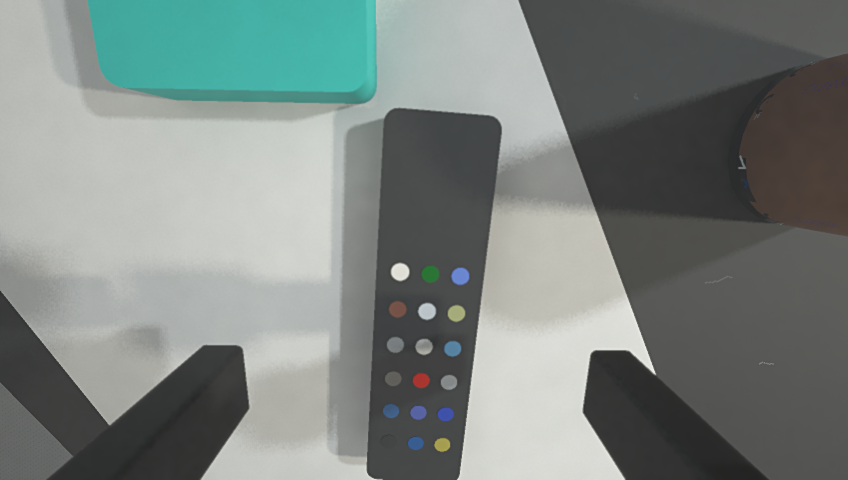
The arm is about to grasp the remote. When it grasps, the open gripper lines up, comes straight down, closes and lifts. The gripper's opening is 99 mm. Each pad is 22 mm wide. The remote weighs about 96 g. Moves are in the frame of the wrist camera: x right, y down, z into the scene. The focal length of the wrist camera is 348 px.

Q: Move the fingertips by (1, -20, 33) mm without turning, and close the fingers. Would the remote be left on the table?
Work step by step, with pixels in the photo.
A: Open fingertips: (294, 290) and (547, 294)
Their height above the table: 21 mm
Way in: clear.
Between the pads: nothing. They close 3 mm short of it.
Answer: Yes.

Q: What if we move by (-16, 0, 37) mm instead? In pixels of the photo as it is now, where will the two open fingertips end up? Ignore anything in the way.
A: (254, 339) and (501, 343)

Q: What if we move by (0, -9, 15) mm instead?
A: (271, 332) and (563, 336)

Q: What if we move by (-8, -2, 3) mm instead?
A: (229, 365) and (552, 369)

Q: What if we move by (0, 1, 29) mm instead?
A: (288, 347) and (548, 350)

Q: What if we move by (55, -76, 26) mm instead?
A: (432, 144) and (697, 149)

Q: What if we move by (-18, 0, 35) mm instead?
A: (248, 340) and (497, 344)
